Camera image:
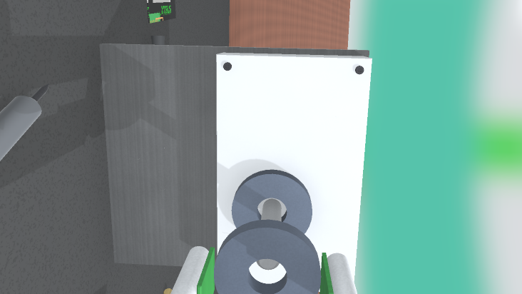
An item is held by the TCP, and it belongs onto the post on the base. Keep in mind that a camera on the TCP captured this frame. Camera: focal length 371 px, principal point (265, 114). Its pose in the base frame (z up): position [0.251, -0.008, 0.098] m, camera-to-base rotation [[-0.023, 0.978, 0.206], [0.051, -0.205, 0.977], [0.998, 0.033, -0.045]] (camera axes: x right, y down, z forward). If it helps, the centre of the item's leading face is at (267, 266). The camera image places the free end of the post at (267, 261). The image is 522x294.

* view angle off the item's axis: 34.2°
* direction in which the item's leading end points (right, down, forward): [0.05, -0.21, 0.98]
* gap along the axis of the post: 0 mm
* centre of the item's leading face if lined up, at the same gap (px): (267, 261)
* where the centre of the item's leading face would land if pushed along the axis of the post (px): (267, 266)

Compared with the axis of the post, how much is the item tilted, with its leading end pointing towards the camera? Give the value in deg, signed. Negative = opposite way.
0.0

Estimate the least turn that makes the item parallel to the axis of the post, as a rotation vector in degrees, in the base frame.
[0, 0, 0]

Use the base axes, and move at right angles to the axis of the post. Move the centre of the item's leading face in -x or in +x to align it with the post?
-x

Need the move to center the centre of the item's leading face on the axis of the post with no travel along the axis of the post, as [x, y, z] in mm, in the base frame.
[-2.3, 0.0, 0.0]

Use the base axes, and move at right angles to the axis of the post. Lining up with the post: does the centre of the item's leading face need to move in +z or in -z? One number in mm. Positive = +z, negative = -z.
0

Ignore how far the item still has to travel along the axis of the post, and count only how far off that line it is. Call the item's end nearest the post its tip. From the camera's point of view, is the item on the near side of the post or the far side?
The far side.

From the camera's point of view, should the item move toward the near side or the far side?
Toward the near side.
